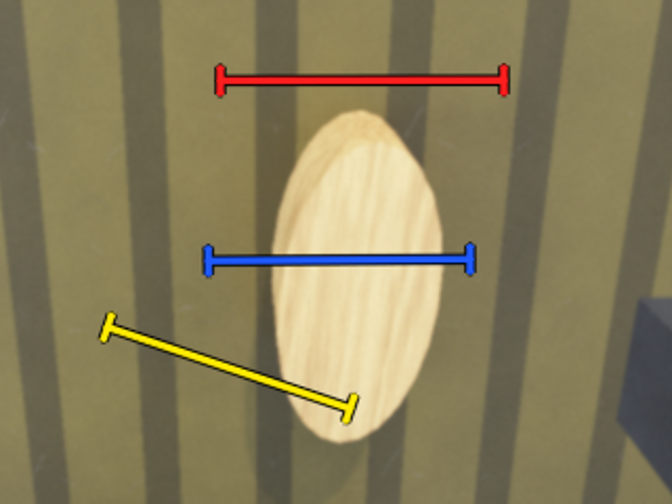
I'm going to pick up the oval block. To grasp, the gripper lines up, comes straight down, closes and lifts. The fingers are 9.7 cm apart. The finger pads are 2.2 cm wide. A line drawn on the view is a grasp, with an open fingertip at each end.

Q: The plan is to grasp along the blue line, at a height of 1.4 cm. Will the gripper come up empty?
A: No
